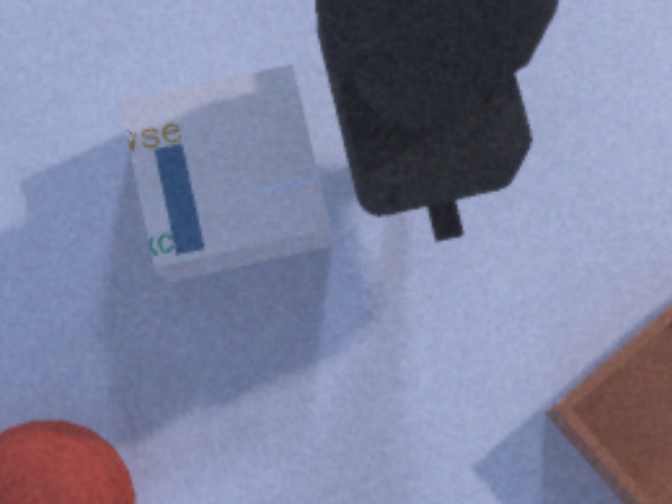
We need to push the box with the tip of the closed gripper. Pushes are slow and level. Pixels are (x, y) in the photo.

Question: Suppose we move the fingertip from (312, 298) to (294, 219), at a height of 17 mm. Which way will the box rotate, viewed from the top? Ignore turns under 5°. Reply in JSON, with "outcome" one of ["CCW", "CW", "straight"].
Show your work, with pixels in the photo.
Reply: In the photo, it goes mostly up.
The center of mass is at (228, 175).
The push's line passes right of the center of mass.
Pushing up, right of the center of mass, turns it counterclockwise.
Answer: {"outcome": "CCW"}
